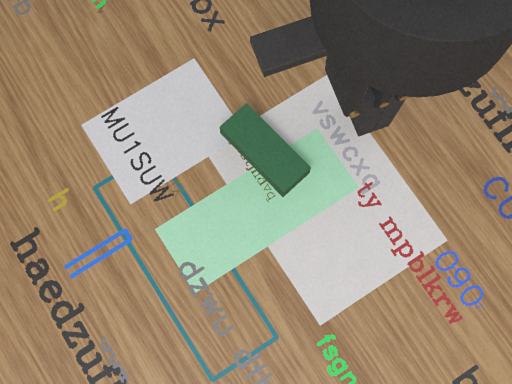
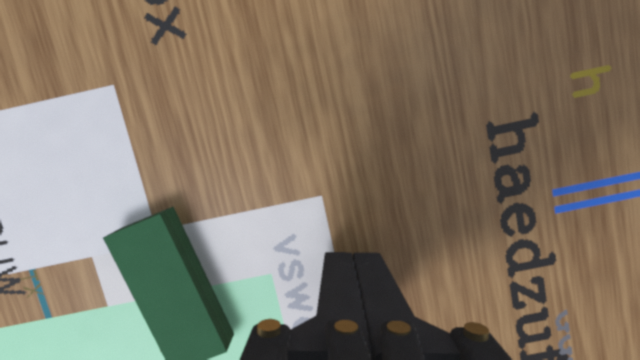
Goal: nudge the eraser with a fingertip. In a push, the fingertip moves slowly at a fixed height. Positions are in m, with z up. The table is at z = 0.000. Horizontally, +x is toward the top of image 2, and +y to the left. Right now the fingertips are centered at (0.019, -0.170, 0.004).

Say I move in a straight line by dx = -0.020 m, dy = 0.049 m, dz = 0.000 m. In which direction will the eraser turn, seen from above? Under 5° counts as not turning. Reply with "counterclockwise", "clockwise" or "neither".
clockwise

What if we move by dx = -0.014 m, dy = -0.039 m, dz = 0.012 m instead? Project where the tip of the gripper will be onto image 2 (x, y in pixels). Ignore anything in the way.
(480, 346)

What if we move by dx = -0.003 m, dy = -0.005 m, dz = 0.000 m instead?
(368, 295)
